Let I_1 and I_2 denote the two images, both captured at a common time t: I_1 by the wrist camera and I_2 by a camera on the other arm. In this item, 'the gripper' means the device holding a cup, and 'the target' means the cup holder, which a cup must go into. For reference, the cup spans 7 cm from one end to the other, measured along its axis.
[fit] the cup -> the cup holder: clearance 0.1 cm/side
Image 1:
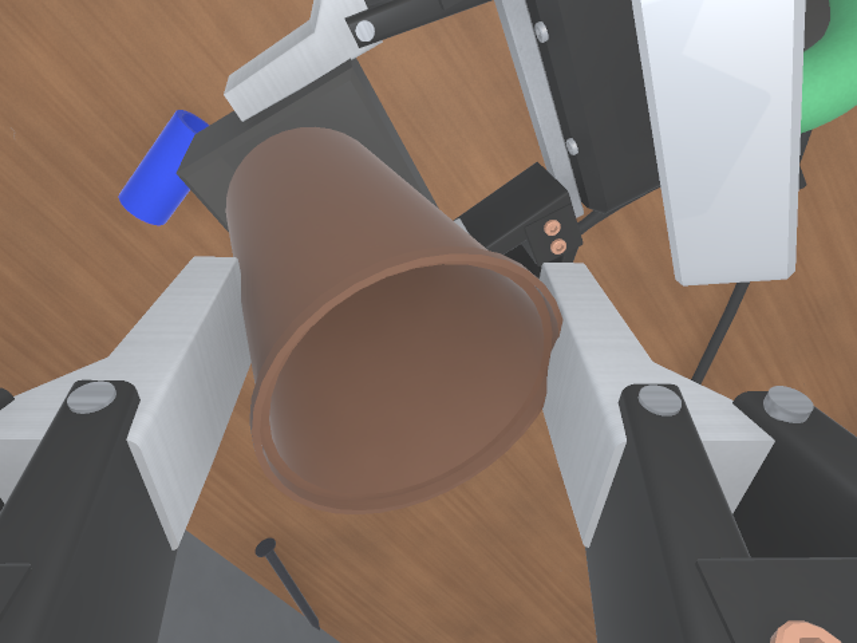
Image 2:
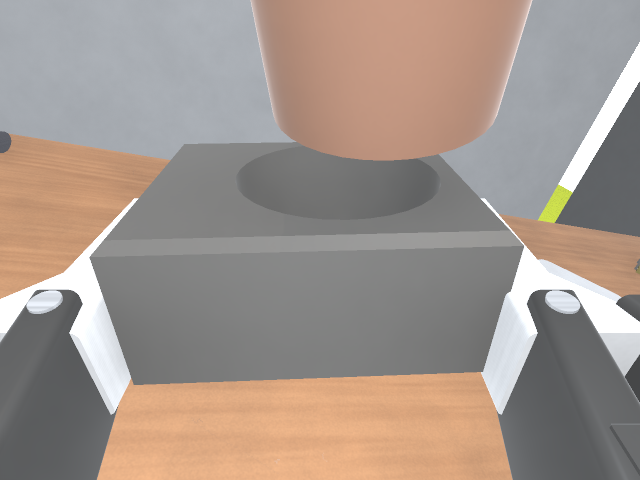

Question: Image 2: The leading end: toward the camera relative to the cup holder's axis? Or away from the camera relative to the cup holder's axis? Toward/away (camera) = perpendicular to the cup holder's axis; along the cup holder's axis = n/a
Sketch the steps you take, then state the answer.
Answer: Image 2: leading end at (381, 100), cup holder at (337, 173)
Image 1: leading end at (312, 210), cup holder at (317, 211)
Let g be the gap along the axis, d the offset away from image 2's camera, and s the offset to the right in image 2
s ≈ 7.9 mm
In image 2 it looks 13.2 mm out along the axis: 0.93 g + 0.35 d - 0.02 s = 13.2
In image 1 it looks -1.2 mm across the axis (right is positive): -0.9 d - 0.44 s = -1.2
Solving: g = 15.3 mm, d = -2.5 mm
Answer: toward
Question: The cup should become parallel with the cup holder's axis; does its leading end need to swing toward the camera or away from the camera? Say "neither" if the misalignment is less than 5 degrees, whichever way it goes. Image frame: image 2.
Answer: toward
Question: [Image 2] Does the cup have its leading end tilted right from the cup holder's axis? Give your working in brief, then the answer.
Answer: Leading end at (381, 100)
10 mm back along its center line: (384, 41)
If it were straight, that would be at (385, 38)
The difference has a component of 2.3 px left
At about 6.08 px/mm, that's 2.3 / 6.08 = 0.4 mm
Its back end leans asin(0.4 / 10) = 2° that way, so its leading end points right
Answer: yes
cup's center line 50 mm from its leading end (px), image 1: (379, 325)
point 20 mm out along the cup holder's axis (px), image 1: (317, 250)
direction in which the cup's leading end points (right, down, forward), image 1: [-0.39, -0.55, 0.74]
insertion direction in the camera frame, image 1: [-0.16, -0.62, 0.77]
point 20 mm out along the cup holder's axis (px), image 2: (339, 69)
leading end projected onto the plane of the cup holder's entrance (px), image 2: (375, 179)
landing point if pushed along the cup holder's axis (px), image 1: (312, 183)
